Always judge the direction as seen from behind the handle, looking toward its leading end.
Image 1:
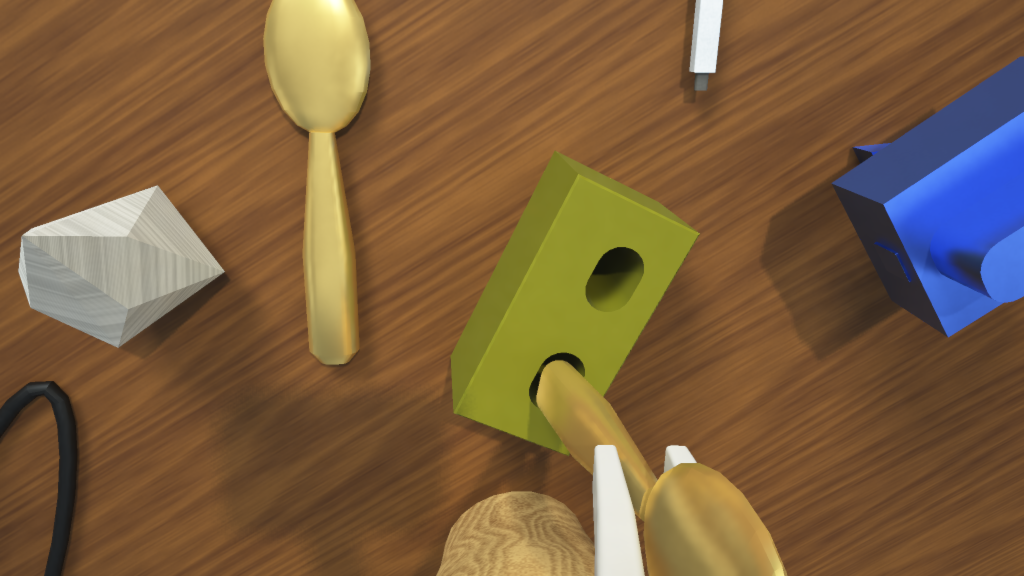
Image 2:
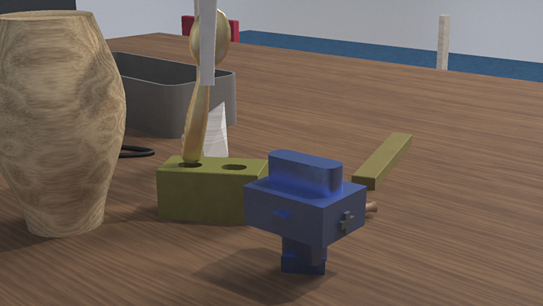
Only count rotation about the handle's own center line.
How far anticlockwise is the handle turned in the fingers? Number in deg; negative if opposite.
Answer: -11.2
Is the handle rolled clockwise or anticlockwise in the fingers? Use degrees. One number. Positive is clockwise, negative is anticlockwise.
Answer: 11.2
